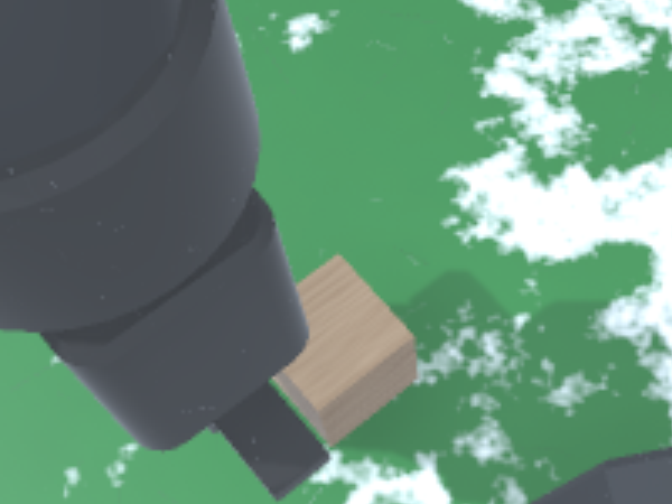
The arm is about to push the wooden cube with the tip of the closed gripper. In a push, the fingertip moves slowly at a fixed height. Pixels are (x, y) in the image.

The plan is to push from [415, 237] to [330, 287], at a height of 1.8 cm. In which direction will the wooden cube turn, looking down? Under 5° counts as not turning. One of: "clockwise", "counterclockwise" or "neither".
counterclockwise
